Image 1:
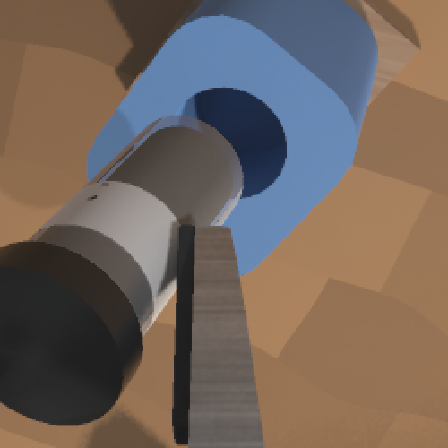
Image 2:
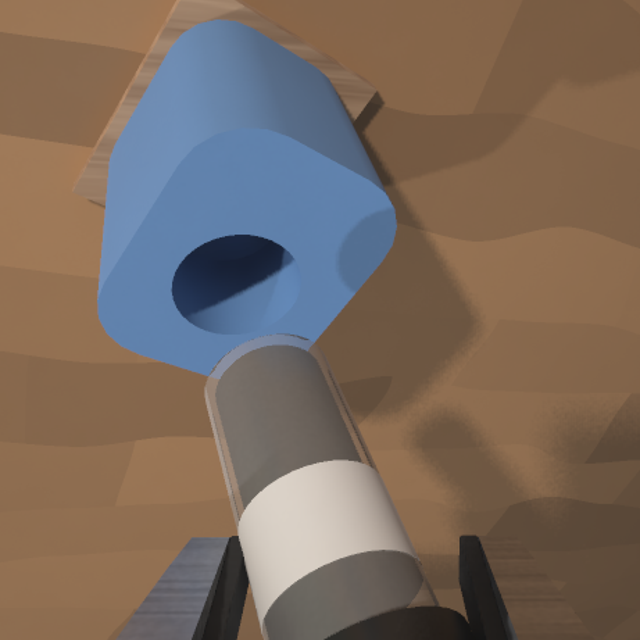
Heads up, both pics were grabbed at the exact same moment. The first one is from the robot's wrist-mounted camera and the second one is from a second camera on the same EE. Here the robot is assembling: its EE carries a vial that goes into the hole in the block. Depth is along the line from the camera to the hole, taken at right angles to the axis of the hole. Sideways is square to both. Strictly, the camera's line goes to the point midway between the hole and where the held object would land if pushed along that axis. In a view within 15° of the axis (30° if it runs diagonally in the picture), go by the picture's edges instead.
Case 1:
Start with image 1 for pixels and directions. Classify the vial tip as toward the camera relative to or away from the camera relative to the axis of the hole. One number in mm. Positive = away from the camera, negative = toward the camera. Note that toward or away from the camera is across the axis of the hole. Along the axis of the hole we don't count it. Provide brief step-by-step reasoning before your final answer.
Image 1: tip at [189, 168], hole at [227, 145]
Image 2: tip at [266, 378], hole at [237, 287]
Let g be the gap along the axis, d the offset away from image 1's camera, and s the offset to the right in image 1
s ≈ -3.6 mm
In image 1 it looks 6.5 mm out along the axis: 0.45 g + 0.89 d + 0.02 s = 6.5
In image 2 it looks 14.5 mm out along the axis: 0.63 g - 0.67 d - 0.38 s = 14.5
Solving: g = 18.7 mm, d = -2.1 mm
=> -2.1
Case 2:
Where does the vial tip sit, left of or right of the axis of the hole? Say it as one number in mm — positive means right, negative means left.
-3.6
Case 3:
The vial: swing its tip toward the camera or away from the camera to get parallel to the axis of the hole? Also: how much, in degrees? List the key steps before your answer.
If it were straight, the vial would be seen about 29° from end-on
It's seen about 34° from end-on
Its tail end leans 34 - 29 = 5° away from the camera, so its tip points toward the camera
=> 5° away
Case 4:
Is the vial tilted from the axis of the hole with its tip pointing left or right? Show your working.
Tip at [189, 168]
50 mm back along its center line: [36, 345]
If it were straight, that would be at [80, 345]
The difference has a component of 37.9 px left
At about 8.51 px/mm, that's 37.9 / 8.51 = 4.5 mm
Its tail end leans asin(4.5 / 50) = 5° that way, so its tip points right
=> right
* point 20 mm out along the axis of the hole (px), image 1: [200, 193]
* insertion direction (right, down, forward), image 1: [0.20, -0.51, 0.84]
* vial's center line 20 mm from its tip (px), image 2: [302, 482]
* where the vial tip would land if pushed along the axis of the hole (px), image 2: [252, 300]
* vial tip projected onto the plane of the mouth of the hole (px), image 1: [215, 126]
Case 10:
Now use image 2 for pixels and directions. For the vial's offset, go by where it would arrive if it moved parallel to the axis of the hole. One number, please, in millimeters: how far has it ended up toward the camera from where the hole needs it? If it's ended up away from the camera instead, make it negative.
-3.5 mm
